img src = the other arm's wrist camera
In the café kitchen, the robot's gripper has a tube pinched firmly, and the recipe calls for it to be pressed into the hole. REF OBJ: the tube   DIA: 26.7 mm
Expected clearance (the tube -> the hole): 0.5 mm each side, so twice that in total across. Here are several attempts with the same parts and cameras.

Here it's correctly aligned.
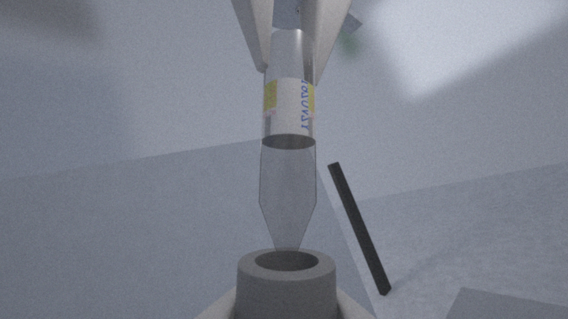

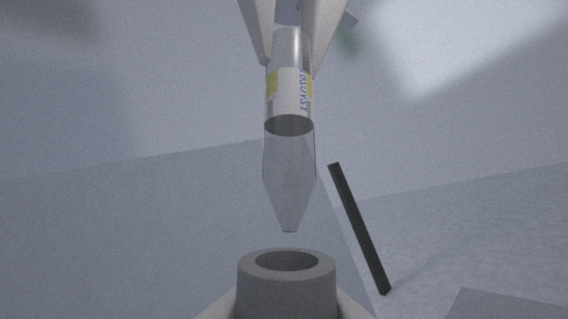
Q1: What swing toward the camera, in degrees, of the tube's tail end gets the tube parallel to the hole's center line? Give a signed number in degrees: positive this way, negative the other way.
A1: 4

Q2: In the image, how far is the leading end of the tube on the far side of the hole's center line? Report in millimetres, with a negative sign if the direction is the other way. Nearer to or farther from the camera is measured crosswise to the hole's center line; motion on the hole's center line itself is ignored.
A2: 2.2

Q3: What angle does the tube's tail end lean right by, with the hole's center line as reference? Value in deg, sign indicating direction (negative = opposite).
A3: -1
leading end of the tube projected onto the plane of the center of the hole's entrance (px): (289, 257)
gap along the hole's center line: 11.0 mm

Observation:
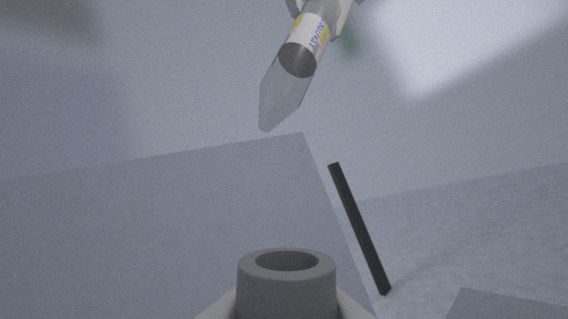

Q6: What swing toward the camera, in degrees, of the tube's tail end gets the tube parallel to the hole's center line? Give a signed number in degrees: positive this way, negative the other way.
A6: 5

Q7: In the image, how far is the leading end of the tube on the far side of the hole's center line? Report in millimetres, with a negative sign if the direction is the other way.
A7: 14.0

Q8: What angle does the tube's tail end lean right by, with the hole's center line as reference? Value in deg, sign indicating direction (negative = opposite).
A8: 22
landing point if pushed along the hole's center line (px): (258, 250)
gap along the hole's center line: 64.3 mm

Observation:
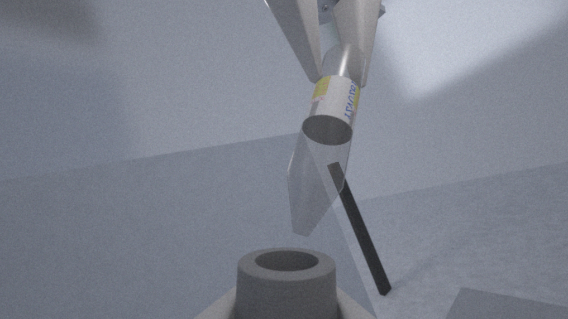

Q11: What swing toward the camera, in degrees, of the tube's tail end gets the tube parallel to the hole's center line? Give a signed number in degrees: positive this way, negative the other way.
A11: 13

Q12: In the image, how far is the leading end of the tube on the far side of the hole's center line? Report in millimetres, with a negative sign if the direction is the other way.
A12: -5.5

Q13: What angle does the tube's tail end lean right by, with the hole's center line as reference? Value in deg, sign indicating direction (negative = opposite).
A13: 15
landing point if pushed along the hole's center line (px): (300, 263)
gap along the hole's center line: 11.2 mm

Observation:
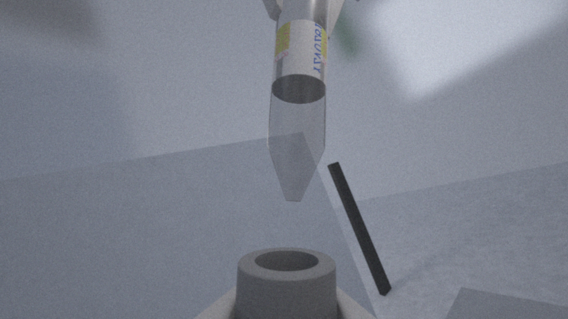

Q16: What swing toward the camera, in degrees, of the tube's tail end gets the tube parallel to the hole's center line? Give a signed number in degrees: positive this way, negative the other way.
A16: -2

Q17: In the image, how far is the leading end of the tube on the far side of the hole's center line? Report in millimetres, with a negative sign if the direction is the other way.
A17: -3.6

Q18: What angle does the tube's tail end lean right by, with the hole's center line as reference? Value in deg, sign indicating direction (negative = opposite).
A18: 2
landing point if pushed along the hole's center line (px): (292, 262)
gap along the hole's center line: 24.9 mm

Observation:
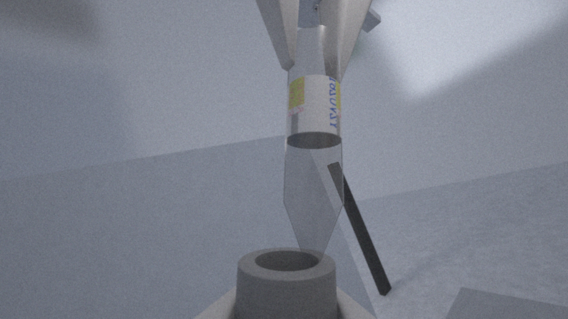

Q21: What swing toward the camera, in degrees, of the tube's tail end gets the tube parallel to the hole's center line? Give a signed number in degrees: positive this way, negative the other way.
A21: 1

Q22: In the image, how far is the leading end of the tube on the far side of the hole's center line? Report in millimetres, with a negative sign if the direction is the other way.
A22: -2.3

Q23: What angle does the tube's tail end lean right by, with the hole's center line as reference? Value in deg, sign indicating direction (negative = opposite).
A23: 1
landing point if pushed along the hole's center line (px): (312, 261)
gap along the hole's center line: 0.2 mm
